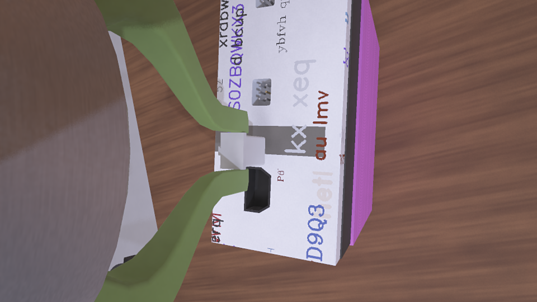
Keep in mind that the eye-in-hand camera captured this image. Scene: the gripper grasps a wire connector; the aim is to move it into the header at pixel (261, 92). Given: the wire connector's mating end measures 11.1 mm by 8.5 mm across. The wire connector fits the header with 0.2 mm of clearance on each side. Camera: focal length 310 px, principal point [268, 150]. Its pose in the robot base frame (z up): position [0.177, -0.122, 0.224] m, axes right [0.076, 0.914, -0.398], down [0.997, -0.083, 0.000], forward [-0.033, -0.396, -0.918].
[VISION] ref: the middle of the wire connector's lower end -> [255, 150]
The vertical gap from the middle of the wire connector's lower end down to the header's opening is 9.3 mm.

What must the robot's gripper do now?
Shift the wire connector 24.0 mm toward the top of the picture and 7.3 mm away from the viewer. Then guide it straight in.
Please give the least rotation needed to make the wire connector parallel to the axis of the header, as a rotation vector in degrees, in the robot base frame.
[0, 0, 0]
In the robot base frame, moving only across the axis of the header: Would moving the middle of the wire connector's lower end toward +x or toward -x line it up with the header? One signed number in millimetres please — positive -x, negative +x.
25.1
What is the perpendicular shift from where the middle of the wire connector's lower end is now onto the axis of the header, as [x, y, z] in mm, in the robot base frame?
[-25.1, 0.3, 0.0]
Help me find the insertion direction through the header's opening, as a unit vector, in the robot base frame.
[0.00, 0.00, -1.00]
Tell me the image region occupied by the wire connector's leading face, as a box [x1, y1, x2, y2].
[245, 136, 265, 165]
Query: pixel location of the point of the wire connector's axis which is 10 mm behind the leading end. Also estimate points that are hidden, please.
[243, 150]
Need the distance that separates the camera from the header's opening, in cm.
13.5 cm
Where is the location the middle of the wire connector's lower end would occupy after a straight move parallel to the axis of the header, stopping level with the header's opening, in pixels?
[265, 150]
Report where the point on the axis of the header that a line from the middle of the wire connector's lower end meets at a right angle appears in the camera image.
[251, 88]
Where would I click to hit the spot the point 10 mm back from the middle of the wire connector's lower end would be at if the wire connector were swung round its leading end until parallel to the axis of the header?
[243, 150]
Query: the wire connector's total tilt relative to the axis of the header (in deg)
0
